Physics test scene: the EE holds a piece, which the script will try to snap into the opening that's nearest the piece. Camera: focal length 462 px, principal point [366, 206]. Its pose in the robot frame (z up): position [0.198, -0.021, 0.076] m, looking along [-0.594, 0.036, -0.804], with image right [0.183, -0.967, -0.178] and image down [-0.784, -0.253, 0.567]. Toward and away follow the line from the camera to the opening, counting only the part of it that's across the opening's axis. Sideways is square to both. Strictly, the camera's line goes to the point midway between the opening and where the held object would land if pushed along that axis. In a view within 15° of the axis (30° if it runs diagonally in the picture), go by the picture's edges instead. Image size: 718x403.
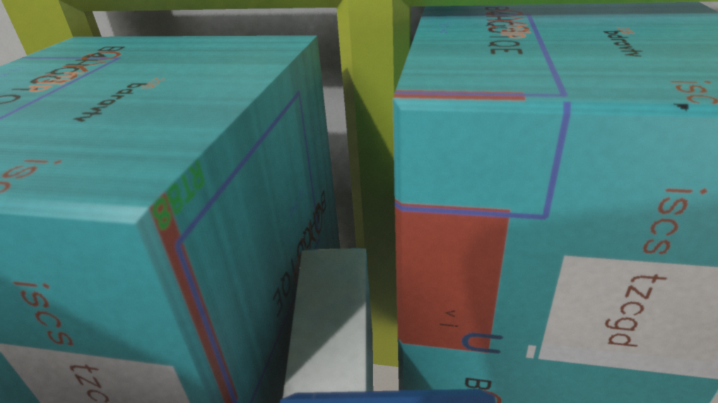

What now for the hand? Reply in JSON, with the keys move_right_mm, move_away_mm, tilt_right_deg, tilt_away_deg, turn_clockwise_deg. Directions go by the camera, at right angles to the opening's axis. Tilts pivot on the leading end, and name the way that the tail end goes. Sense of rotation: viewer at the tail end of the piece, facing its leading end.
{"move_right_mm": -0.5, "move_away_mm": -0.6, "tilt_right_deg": 0, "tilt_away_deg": 0, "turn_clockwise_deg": 0}
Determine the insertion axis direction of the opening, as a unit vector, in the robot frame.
[0.00, 0.00, -1.00]
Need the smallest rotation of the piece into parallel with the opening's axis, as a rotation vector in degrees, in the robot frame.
[0, 0, 0]
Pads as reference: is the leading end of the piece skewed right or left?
Right
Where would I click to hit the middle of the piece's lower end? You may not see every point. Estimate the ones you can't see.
[238, 212]
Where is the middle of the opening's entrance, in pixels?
[243, 199]
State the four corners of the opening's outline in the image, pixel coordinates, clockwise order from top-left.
[75, 14], [333, 10], [361, 329], [190, 311]
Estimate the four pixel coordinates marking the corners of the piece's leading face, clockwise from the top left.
[84, 40], [314, 39], [347, 334], [191, 317]
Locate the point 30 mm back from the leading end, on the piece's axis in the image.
[138, 356]
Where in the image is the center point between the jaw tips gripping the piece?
[178, 296]
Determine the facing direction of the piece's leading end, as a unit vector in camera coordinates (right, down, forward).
[0.18, -0.57, 0.80]
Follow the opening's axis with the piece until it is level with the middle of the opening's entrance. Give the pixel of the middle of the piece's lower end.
[244, 203]
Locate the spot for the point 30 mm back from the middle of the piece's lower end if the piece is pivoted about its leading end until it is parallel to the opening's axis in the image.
[138, 356]
